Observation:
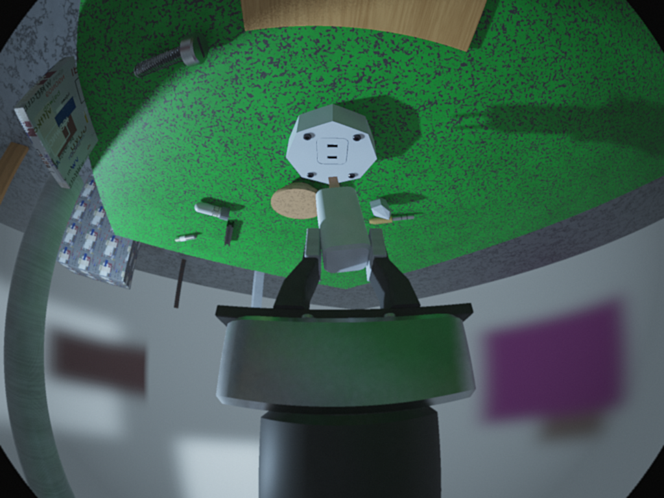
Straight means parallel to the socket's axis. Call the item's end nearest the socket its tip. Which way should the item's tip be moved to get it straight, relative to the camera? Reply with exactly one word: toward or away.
toward

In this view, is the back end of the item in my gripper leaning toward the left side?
No

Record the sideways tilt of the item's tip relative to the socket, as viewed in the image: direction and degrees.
Left, 7°
